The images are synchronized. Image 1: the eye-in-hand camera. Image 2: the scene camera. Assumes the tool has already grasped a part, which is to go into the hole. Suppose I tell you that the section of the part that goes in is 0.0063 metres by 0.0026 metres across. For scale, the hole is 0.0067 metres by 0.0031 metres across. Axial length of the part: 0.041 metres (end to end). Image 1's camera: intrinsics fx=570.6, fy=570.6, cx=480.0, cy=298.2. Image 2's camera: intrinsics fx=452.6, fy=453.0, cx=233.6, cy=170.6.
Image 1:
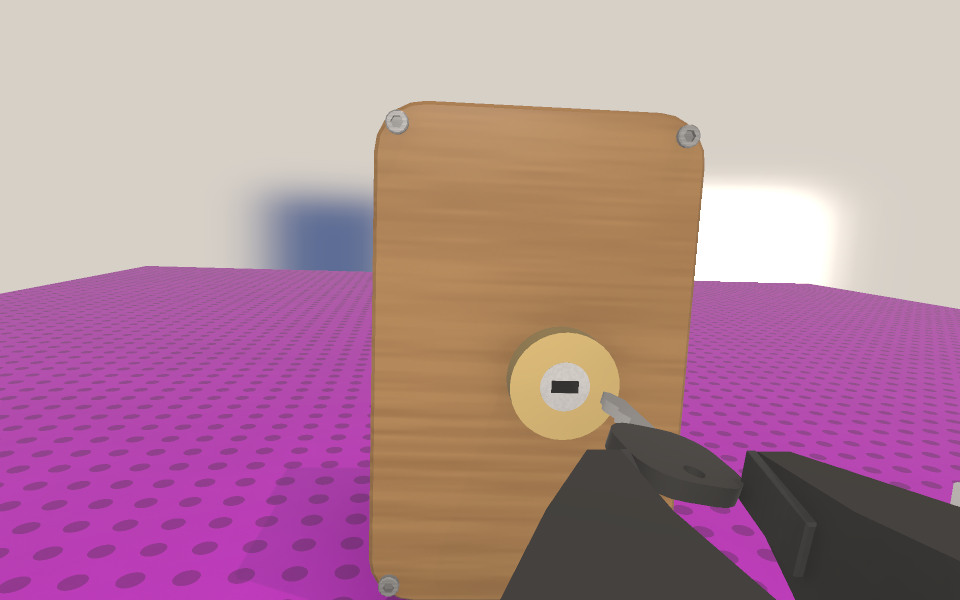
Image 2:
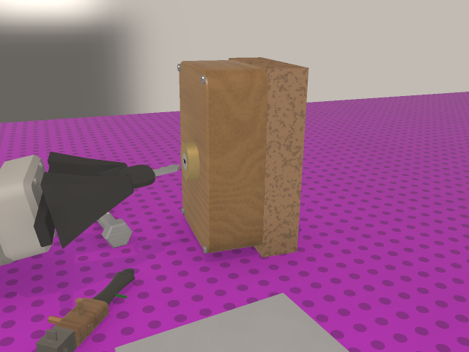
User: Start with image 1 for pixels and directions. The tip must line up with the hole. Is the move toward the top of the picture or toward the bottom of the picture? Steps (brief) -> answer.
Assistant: Tip at (605, 397), hole at (565, 387)
Gap along the axis ≈ 5.5 mm
Pushed straight in, it lands at (599, 390)
Its miss has a component of 3.8 px toward the bottom of the picture
Scale that way ≈ 3.97 px/mm
Offset = 3.8 / 3.97 = 1.0 mm
Answer: up
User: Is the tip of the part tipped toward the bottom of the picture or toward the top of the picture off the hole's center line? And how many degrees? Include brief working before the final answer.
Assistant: Tip at (605, 397)
30 mm back along its center line: (670, 461)
If it were straight, that would be at (649, 448)
The difference has a component of 14.4 px toward the bottom of the picture
At about 5.19 px/mm, that's 14.4 / 5.19 = 2.8 mm
Its tail end leans asin(2.8 / 30) = 5° that way, so its tip points toward the top of the picture
Answer: up, 5°
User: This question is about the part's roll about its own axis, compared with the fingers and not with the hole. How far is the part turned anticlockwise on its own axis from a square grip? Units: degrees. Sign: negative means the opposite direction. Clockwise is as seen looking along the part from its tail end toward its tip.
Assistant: -15
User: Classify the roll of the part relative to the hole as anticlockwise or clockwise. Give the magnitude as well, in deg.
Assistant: clockwise, 13°
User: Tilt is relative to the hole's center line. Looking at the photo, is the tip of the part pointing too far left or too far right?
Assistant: It's pointing too far left.
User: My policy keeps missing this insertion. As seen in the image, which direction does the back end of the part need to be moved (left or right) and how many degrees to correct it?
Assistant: Left, 8 degrees
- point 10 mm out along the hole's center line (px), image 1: (574, 400)
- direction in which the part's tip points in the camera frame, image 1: [-0.19, -0.23, 0.95]
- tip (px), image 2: (179, 166)
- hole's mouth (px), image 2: (184, 161)
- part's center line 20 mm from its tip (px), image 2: (152, 172)
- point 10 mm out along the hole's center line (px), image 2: (170, 162)
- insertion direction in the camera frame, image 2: [0.95, -0.09, 0.31]
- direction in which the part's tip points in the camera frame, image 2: [0.89, -0.22, 0.40]
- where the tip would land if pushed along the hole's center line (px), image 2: (187, 165)
